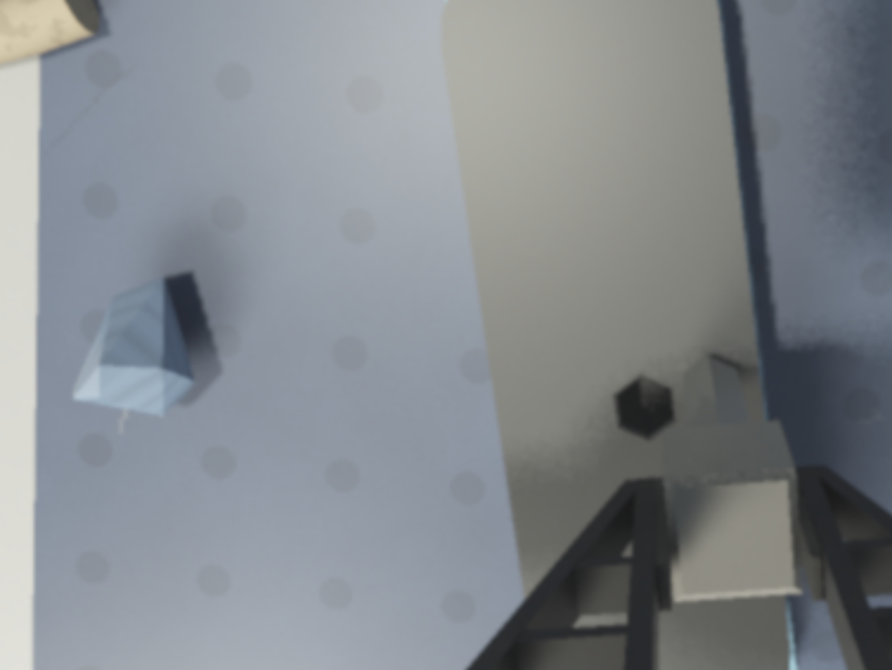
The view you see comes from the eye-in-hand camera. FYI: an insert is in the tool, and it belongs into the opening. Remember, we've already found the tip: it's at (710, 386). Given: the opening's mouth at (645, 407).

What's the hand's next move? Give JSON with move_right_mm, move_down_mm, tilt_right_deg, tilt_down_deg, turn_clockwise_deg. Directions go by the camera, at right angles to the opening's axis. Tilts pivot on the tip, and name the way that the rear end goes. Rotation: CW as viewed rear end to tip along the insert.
{"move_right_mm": -10.4, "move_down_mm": 4.4, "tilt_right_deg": 0, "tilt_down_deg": 0, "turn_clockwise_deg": -2}
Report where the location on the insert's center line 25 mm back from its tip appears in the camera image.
(717, 427)
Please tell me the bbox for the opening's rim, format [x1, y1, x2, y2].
[616, 377, 674, 436]
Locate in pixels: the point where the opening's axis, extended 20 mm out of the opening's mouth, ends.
(643, 440)
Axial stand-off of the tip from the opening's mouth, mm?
Unclear from nearly end-on: probably 0 to 7 mm. A side view would settle it.
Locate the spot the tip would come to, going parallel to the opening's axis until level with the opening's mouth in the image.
(709, 381)
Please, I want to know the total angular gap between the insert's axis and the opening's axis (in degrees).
0
